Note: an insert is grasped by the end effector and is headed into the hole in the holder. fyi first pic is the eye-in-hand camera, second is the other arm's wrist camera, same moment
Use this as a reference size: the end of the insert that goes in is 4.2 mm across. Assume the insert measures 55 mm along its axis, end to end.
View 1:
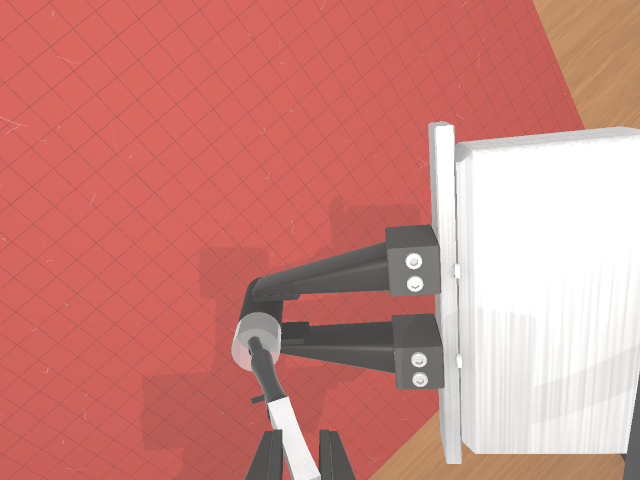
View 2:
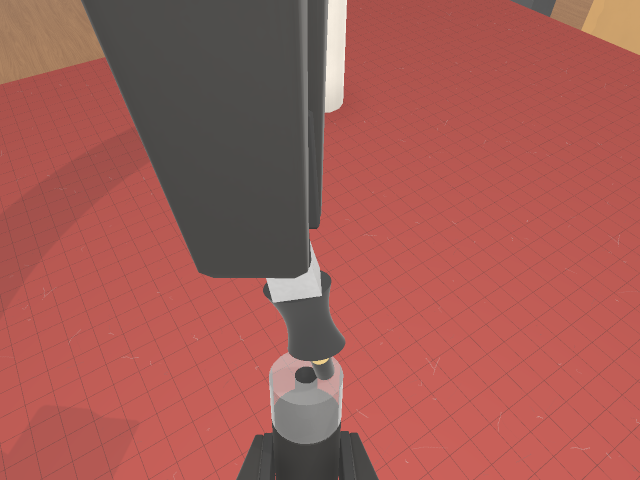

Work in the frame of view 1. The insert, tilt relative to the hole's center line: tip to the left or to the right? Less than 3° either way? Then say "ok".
left
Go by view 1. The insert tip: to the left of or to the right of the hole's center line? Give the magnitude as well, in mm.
left, 1.0 mm
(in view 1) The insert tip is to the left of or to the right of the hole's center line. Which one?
left
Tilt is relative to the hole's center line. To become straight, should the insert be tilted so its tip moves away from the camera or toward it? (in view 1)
It should be tilted so its tip moves away from the camera.
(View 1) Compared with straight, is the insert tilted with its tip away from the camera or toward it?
It's tilted with its tip toward the camera.
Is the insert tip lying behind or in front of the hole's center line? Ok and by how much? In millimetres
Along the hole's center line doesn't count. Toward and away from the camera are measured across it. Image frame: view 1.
in front, 3.8 mm
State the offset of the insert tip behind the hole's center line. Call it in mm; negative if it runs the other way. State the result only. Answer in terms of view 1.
-3.8
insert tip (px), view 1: (254, 341)
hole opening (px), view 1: (255, 350)
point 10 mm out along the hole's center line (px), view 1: (253, 367)
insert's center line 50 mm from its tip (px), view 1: (302, 472)
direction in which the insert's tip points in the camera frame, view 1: [-0.35, -0.41, 0.84]
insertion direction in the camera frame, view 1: [-0.05, -0.29, 0.95]
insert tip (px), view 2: (324, 371)
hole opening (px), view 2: (306, 374)
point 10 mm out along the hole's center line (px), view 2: (305, 339)
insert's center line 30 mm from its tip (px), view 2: (297, 287)
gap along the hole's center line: 1.1 mm
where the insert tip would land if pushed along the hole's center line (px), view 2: (324, 375)
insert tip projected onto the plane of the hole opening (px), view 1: (254, 339)
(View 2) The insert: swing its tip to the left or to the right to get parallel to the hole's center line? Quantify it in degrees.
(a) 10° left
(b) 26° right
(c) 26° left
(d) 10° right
a
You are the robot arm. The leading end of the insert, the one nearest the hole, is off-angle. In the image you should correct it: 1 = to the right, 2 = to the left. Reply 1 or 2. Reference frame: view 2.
2
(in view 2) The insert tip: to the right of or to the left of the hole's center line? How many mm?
right, 4.0 mm
